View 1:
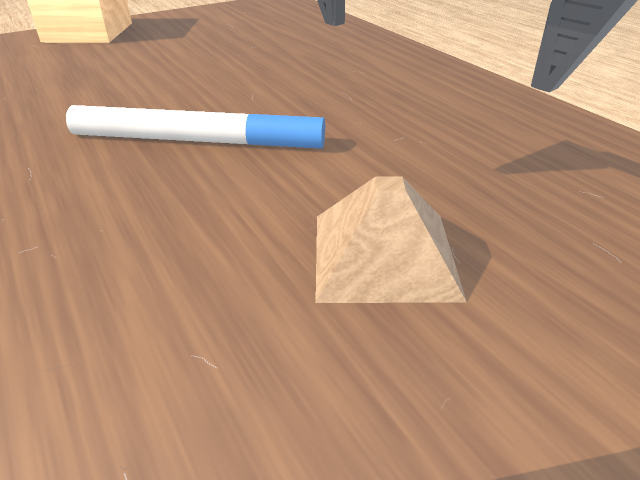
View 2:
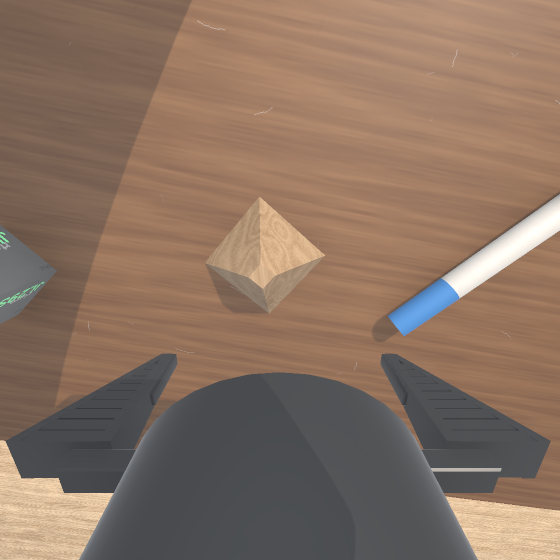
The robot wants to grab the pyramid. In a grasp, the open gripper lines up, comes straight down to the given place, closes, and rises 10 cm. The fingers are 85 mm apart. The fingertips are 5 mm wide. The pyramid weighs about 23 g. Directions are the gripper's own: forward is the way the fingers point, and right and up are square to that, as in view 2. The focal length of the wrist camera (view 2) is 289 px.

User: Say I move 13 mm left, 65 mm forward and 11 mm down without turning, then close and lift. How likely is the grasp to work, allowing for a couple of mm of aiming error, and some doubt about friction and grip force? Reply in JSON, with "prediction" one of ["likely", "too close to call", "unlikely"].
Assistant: {"prediction": "unlikely"}

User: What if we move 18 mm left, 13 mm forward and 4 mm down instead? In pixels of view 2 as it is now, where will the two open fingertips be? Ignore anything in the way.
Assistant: (148, 350) and (332, 350)

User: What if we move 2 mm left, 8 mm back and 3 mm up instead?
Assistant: (164, 364) and (382, 364)
